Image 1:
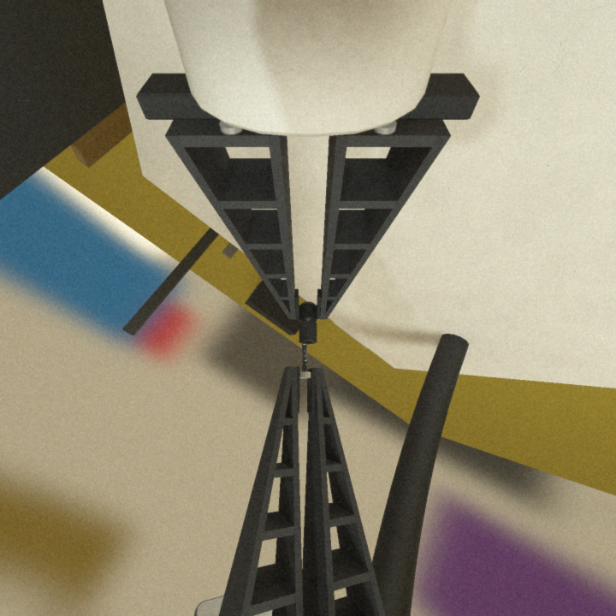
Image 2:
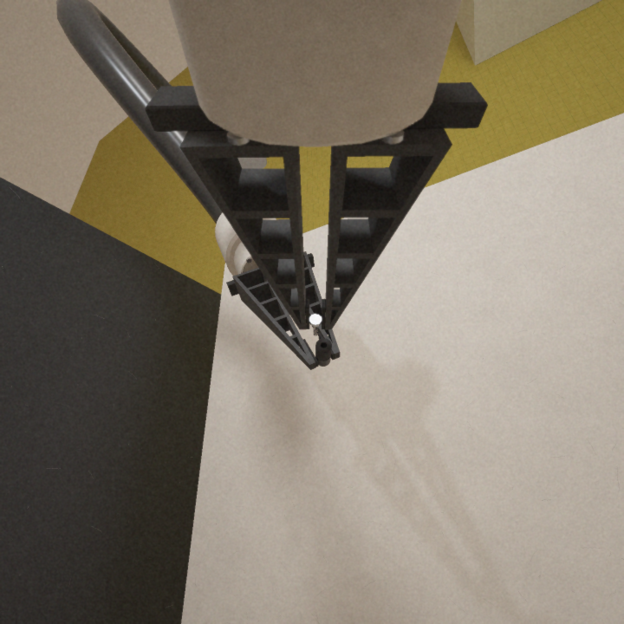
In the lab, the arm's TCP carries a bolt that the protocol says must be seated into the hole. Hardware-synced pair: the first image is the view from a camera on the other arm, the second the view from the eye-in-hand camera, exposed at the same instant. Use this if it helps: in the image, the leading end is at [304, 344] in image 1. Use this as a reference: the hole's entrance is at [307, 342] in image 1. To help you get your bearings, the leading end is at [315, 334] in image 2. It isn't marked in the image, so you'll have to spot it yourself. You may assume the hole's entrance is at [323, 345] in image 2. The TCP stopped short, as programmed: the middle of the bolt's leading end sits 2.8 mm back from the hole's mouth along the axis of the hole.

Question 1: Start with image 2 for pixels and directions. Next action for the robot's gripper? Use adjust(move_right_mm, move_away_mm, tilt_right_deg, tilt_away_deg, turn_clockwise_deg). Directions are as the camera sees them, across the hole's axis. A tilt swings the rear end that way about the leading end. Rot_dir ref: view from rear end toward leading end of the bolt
adjust(5.4, -6.2, 0, 0, 0)
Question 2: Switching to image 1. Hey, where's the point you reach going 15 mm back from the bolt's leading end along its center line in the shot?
[304, 372]
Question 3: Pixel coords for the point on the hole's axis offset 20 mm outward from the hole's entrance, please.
[307, 377]
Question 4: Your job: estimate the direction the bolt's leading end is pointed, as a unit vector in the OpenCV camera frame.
[0.00, -0.94, 0.33]
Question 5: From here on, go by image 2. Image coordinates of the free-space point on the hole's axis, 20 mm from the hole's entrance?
[324, 329]
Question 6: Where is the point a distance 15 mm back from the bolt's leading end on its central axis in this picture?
[315, 321]
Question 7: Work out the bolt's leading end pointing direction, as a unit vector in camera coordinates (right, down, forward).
[0.01, 0.55, 0.83]
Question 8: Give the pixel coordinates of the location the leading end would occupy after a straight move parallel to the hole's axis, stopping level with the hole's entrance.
[315, 336]
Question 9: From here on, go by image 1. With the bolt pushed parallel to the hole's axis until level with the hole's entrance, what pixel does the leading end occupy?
[304, 339]
